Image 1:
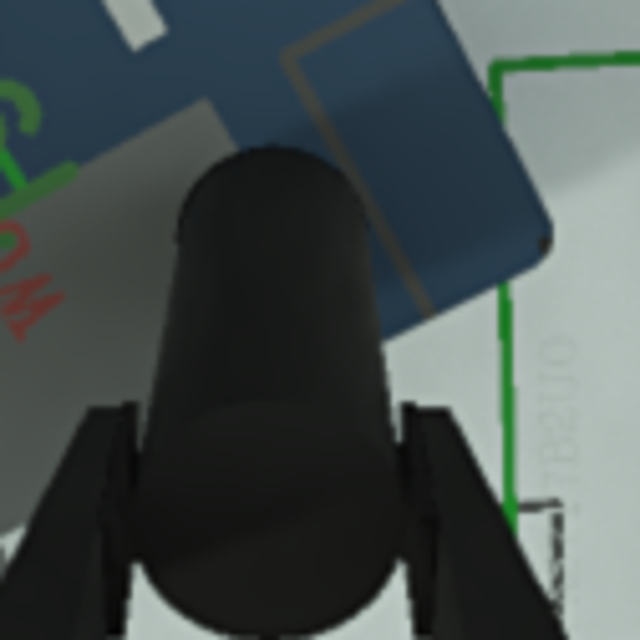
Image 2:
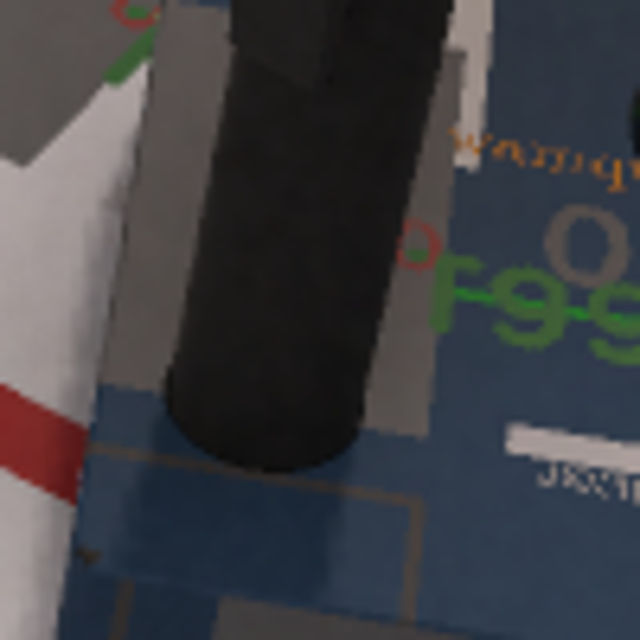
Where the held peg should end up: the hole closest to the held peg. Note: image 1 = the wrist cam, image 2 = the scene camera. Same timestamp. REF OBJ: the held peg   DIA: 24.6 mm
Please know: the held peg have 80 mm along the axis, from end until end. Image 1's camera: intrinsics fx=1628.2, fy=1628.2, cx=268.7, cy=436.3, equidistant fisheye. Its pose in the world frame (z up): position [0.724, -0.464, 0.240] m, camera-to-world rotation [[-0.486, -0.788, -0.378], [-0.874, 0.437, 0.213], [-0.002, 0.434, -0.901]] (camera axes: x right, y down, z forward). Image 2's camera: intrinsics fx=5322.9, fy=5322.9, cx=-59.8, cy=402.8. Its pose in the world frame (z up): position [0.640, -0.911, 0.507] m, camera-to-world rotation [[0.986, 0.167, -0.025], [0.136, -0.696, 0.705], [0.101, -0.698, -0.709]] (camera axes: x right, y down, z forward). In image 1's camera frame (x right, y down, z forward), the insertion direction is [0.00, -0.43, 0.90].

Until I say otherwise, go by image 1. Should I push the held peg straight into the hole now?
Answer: Yes. It's lined up and straight, so push it straight in.
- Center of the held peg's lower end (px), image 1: (274, 237)
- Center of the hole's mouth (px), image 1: (272, 238)
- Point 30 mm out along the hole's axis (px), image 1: (272, 321)
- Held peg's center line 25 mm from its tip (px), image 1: (272, 304)
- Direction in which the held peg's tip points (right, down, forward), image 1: [0.01, -0.43, 0.90]
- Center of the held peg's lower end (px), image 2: (264, 400)
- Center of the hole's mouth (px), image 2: (263, 399)
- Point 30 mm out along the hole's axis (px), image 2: (299, 228)
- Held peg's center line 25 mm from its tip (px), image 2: (294, 257)
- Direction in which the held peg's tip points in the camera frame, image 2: [-0.11, 0.70, 0.70]
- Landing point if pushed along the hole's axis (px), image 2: (263, 401)
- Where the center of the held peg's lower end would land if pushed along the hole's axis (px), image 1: (274, 236)
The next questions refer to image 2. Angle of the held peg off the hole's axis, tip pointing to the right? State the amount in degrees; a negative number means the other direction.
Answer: 0
